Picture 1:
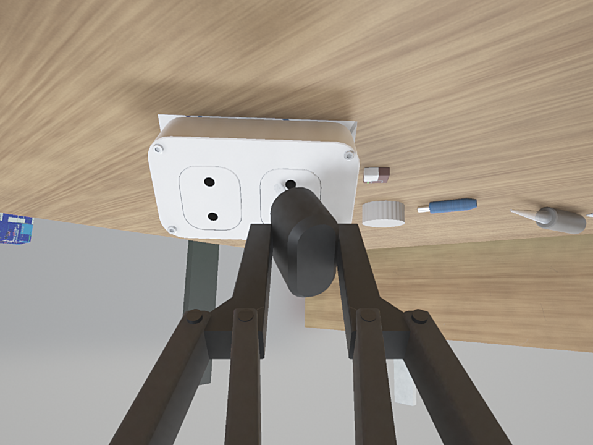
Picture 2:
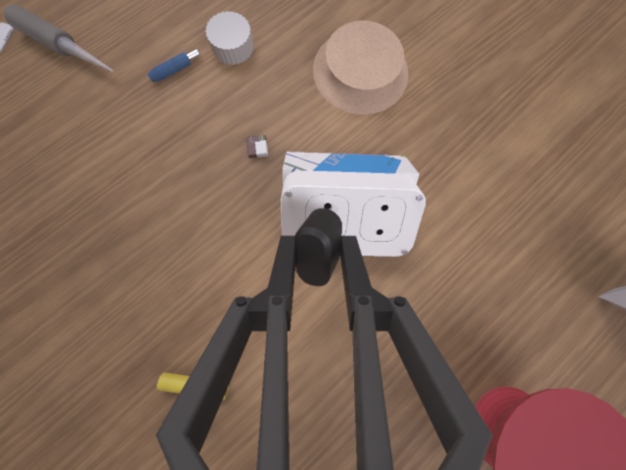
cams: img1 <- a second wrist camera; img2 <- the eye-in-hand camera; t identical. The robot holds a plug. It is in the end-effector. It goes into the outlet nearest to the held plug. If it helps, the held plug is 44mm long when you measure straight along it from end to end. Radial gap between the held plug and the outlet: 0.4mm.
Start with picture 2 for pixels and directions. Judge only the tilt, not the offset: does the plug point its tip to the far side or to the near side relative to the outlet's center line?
far side
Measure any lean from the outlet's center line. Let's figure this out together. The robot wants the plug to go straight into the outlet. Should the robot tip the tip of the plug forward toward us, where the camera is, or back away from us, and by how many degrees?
Forward toward us, 3 degrees.
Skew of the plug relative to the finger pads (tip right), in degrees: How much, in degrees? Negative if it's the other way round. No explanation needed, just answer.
21
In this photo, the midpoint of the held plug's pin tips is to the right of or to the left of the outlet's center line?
right
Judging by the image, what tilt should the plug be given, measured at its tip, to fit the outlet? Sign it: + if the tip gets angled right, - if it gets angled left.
-21°
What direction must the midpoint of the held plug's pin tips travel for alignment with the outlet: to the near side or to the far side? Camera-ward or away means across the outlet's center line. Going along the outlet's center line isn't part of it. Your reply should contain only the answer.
near side
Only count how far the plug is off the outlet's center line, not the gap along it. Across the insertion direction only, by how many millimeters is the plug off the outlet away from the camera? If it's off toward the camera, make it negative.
+0.9 mm
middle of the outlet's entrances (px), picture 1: x=290, y=202
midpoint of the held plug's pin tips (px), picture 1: x=278, y=204
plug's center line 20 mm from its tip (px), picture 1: x=293, y=227
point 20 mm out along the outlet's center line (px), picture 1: x=289, y=226
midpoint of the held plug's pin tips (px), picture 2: x=335, y=220
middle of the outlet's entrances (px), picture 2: x=326, y=218
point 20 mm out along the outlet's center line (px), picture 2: x=328, y=235
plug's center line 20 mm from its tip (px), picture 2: x=325, y=237
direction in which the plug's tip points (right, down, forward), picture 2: [0.35, -0.53, 0.77]
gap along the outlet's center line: 2.4 mm
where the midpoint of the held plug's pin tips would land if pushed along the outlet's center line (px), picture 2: x=334, y=219
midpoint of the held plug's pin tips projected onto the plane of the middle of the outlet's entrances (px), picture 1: x=278, y=201
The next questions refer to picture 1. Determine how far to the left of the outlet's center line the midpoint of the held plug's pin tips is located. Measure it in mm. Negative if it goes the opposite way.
5.4
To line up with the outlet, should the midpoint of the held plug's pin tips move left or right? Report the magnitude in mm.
5.4 mm right
